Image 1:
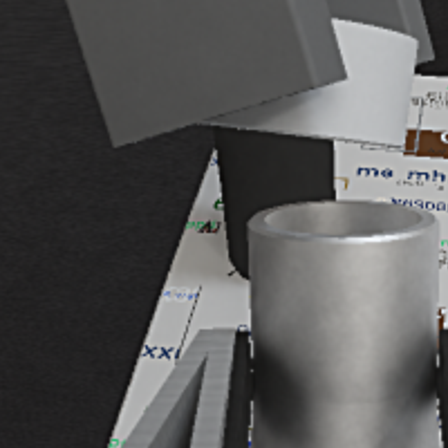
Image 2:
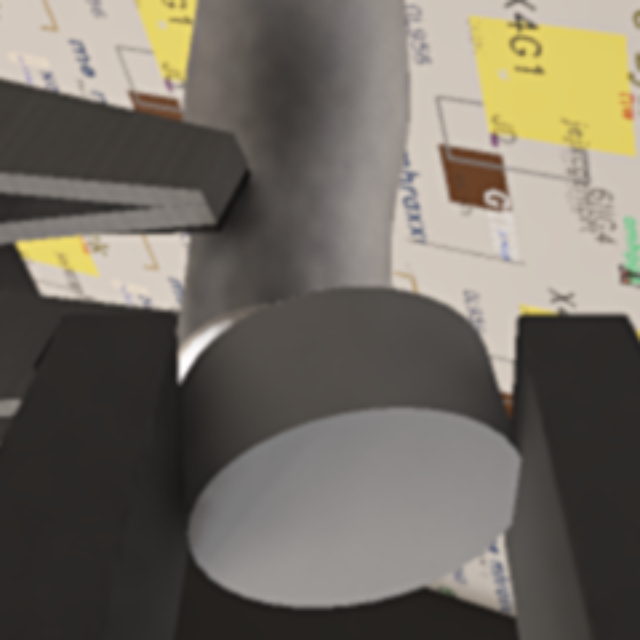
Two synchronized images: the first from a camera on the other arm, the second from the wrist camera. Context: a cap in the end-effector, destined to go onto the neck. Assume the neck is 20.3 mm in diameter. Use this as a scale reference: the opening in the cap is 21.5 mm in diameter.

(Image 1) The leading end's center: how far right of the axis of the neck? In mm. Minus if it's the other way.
-6.1
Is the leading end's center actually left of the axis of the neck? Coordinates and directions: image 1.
Yes
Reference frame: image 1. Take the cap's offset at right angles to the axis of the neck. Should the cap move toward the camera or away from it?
toward
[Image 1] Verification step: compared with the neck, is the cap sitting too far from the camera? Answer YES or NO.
YES
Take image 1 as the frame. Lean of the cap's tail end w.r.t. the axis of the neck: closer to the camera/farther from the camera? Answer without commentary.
Farther
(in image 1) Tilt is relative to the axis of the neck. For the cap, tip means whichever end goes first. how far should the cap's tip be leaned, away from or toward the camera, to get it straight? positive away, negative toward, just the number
+8°
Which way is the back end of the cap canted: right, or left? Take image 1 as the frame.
It's canted right.
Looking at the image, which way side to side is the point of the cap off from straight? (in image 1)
Left
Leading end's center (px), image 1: (286,133)
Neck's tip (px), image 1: (343,217)
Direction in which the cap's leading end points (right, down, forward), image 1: [-0.13, 0.97, 0.21]
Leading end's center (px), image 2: (334,392)
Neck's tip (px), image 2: (284,388)
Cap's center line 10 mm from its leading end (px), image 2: (355,493)
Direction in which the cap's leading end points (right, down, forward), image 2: [-0.17, -0.69, 0.70]
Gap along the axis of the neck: 8.1 mm
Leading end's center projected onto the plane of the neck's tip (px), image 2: (334,323)
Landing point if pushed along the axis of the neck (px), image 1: (287,205)
